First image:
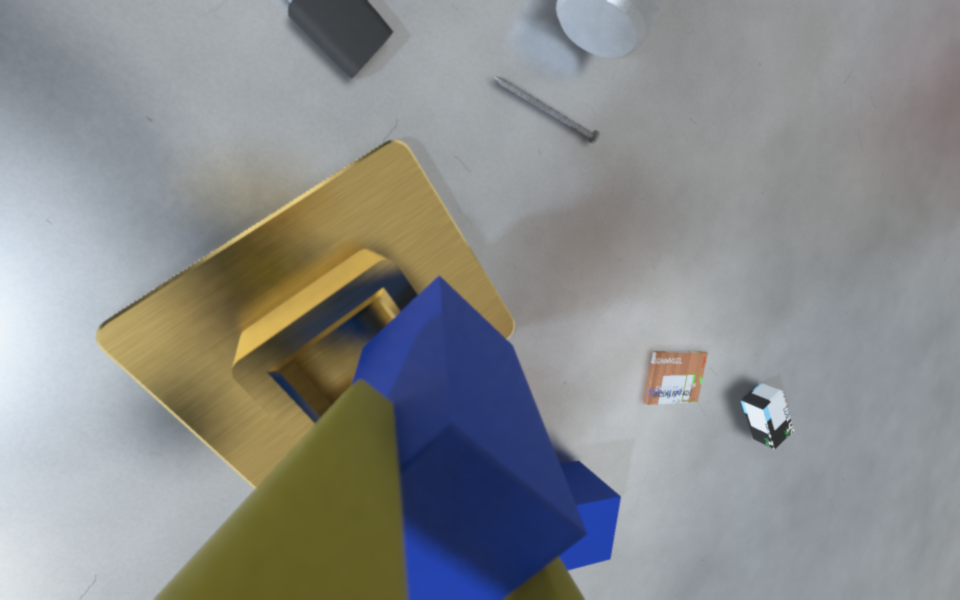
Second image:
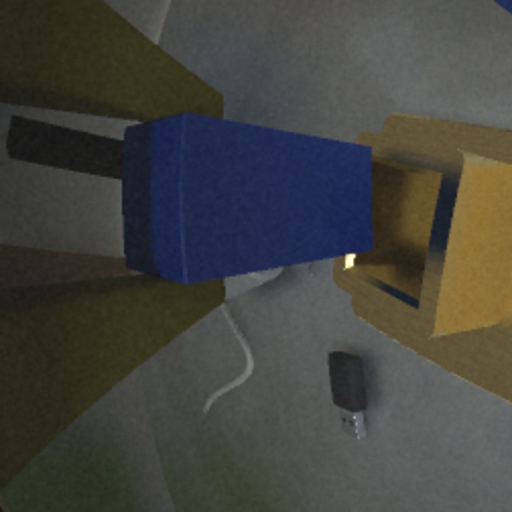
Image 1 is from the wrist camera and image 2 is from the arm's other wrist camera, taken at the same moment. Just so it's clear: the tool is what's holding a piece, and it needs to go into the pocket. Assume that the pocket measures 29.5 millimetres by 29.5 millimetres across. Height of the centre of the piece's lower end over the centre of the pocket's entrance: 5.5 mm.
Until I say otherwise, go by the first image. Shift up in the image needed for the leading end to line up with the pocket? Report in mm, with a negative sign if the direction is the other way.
-7.9
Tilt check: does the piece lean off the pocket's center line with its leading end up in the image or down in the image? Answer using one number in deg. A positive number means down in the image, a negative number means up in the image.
-8
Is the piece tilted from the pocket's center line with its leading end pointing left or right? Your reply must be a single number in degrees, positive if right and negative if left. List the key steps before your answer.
Leading end at (439, 345)
50 mm back along its center line: (446, 491)
If it were straight, that would be at (543, 437)
The difference has a component of 90.8 px left
At about 6.12 px/mm, that's 90.8 / 6.12 = 14.8 mm
Its tail end leans asin(14.8 / 50) = 17° that way, so its leading end points right
Answer: 17
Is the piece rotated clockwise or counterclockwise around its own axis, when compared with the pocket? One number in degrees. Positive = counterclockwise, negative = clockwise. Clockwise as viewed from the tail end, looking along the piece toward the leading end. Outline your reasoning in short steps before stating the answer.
Across its leading end, its midline runs from (403, 378) to (475, 312)
Matched to the pocket, that would run from (396, 370) to (482, 320)
So it's rolled about 13° counterclockwise
Answer: 13
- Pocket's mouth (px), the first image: (367, 377)
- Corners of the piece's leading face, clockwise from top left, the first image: (365, 346), (439, 277), (509, 344), (439, 407)
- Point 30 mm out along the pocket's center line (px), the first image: (395, 431)
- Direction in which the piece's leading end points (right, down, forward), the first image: [-0.11, -0.35, 0.93]
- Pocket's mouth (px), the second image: (387, 226)
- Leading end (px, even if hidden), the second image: (335, 198)
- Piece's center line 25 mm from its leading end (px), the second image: (271, 198)
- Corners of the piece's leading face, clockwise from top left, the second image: (303, 153), (371, 148), (372, 247), (304, 243)
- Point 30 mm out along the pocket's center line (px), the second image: (284, 216)
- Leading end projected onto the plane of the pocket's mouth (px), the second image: (350, 200)
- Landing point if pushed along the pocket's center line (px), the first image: (432, 339)
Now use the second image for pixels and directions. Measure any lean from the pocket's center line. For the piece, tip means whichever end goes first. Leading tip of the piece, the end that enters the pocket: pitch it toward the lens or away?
Toward the lens
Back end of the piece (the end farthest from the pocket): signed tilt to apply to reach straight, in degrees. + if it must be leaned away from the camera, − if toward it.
19°
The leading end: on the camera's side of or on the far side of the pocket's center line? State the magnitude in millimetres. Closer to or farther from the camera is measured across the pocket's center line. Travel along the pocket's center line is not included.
18.1 mm to the far side
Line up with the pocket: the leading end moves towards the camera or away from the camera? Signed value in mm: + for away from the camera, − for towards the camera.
-18.1
